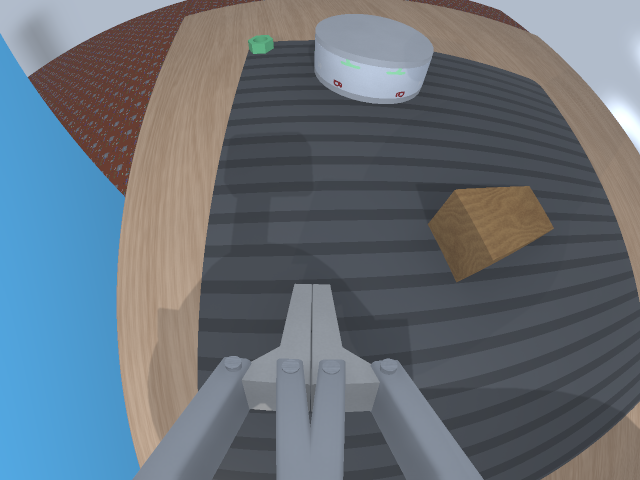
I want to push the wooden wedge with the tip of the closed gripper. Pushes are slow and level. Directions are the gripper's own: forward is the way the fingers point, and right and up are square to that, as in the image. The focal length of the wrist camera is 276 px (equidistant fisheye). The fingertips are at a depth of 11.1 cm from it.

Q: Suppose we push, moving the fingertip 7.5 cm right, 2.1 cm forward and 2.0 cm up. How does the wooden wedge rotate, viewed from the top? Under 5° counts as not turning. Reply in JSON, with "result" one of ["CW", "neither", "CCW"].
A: {"result": "neither"}

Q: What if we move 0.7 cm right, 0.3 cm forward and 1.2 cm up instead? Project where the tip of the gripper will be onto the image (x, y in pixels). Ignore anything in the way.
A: (330, 269)
